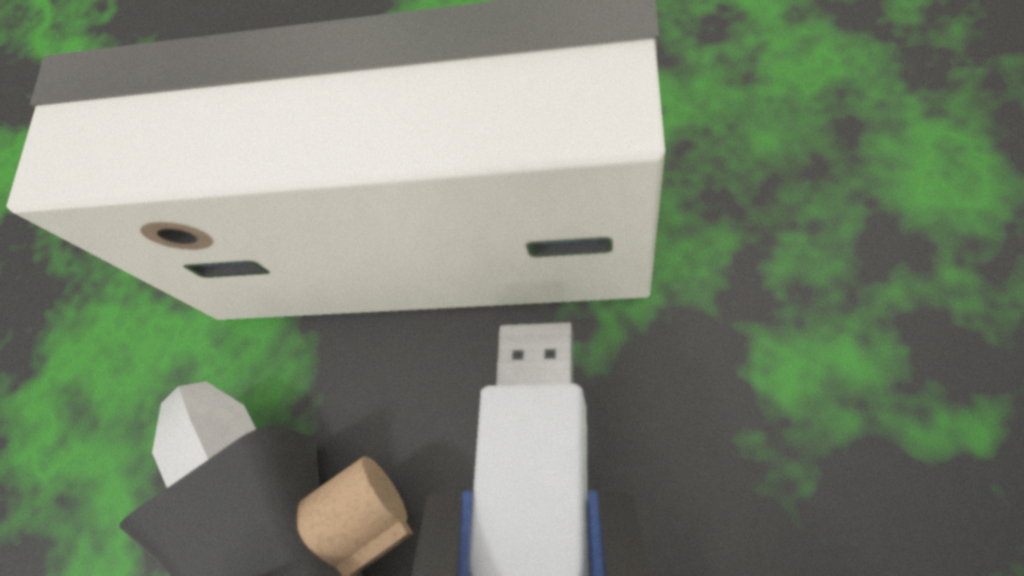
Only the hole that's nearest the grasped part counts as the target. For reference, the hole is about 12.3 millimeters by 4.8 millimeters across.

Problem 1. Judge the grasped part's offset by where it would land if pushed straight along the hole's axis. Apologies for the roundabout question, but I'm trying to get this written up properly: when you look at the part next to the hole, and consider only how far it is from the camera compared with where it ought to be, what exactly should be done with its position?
Move it closer to the camera
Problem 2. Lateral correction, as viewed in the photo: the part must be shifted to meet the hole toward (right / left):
Right
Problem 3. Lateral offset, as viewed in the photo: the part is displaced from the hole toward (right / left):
Left
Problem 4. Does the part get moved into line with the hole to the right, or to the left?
right
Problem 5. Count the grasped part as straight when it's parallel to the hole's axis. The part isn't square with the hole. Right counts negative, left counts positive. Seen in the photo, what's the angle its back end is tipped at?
2°
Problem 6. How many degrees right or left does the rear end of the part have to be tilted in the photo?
2° right.
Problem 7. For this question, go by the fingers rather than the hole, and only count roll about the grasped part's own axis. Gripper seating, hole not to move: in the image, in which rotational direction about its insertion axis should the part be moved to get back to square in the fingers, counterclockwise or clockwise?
Clockwise
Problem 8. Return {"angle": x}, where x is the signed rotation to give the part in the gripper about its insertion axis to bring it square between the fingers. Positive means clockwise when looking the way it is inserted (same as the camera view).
{"angle": 10}
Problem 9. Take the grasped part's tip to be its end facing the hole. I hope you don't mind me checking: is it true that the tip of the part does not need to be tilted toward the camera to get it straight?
No
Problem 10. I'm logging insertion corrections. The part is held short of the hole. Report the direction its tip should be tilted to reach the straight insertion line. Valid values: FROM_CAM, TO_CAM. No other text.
TO_CAM
